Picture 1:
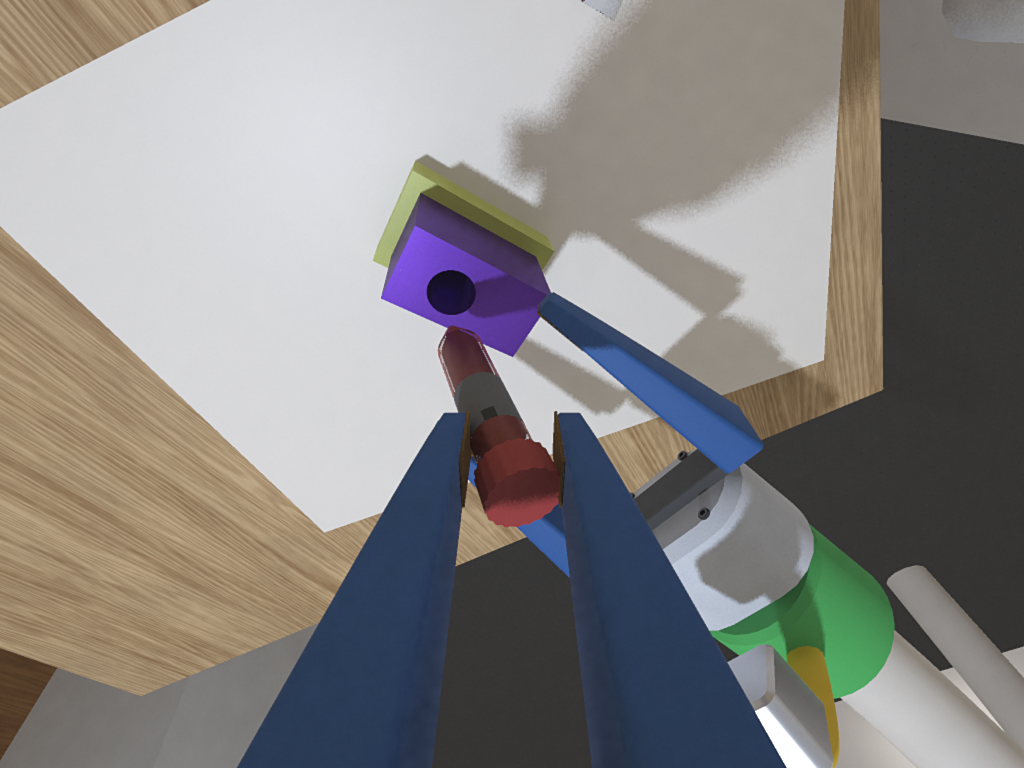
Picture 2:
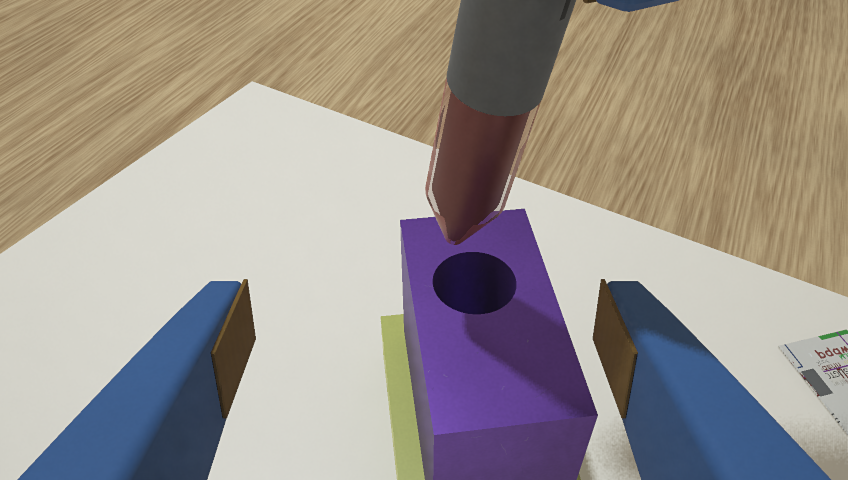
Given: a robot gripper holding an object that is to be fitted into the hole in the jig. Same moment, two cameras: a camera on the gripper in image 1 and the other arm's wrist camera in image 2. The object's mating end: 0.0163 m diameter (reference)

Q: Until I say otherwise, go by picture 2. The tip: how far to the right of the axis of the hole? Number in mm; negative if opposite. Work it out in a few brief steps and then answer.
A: Tip at (454, 237), hole at (474, 281)
Gap along the axis ≈ 18.4 mm
Pushed straight in, it lands at (451, 293)
Its miss has a component of 21.9 px left
Scale that way ≈ 4.26 px/mm
Offset = 21.9 / 4.26 = 5.1 mm
Final answer: -5.1

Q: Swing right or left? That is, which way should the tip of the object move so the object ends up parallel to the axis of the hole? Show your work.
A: Tip at (454, 237)
50 mm back along its center line: (505, 45)
If it were straight, that would be at (463, 18)
The difference has a component of 43.5 px right
At about 6.27 px/mm, that's 43.5 / 6.27 = 6.9 mm
Its rear end leans asin(6.9 / 50) = 8° that way, so its tip points left
Final answer: right

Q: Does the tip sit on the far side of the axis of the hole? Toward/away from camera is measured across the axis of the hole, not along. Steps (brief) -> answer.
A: Picture 2: tip at (454, 237), hole at (474, 281)
Picture 1: tip at (451, 330), hole at (451, 293)
Let g be the gap along the axis, d the offset away from picture 2's camera, and s the offset to the right in picture 2
s ≈ -5.1 mm
In picture 2 it looks 9.1 mm out along the axis: 0.67 g + 0.74 d + 0.02 s = 9.1
In picture 1 it looks 13.9 mm out along the axis: 0.43 g - 0.58 d - 0.69 s = 13.9
Solving: g = 18.4 mm, d = -4.2 mm
Final answer: no

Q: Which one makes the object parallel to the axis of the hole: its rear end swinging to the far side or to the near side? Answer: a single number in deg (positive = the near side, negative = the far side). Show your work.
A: If it were straight, the object would be seen about 46° from end-on
It's seen about 38° from end-on
Its rear end leans 46 - 38 = 8° to the near side, so its tip points to the far side
Final answer: -8

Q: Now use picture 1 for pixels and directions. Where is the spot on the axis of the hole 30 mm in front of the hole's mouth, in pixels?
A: (452, 330)

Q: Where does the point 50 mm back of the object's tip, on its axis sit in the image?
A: (485, 408)

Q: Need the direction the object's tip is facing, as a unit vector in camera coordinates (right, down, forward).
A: [-0.30, -0.56, 0.77]

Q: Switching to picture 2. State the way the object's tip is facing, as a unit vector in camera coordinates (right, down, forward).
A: [-0.13, 0.60, 0.79]

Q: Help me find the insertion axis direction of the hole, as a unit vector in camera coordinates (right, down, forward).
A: [0.00, 0.71, 0.70]

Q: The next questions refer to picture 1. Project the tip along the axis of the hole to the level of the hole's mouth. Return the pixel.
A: (451, 308)
